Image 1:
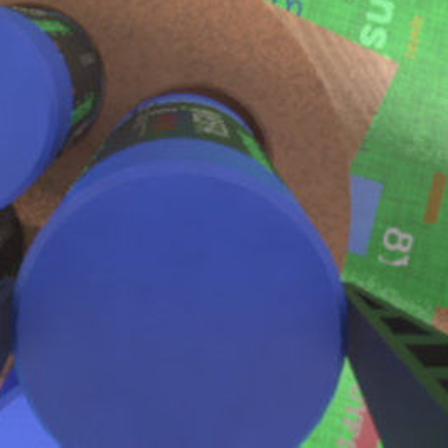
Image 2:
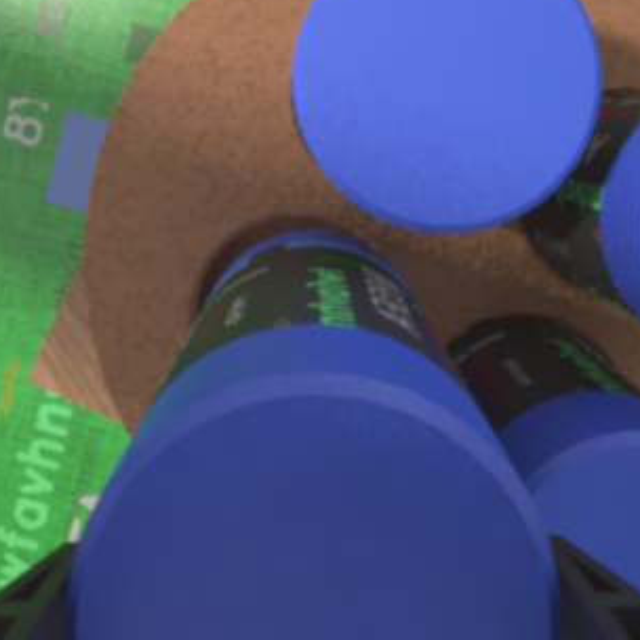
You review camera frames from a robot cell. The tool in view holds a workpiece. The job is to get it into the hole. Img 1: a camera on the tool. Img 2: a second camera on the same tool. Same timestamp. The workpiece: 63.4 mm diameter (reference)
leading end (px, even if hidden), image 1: [181, 174]
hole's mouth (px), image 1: [192, 162]
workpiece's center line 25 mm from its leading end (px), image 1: [180, 193]
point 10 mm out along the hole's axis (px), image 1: [192, 168]
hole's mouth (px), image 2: [296, 318]
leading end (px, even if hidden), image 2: [311, 337]
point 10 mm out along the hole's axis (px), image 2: [296, 328]
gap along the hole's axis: 18.7 mm
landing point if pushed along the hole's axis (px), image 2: [311, 318]
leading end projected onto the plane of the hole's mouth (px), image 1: [181, 162]

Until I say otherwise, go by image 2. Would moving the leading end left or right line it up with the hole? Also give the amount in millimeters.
4.8 mm left
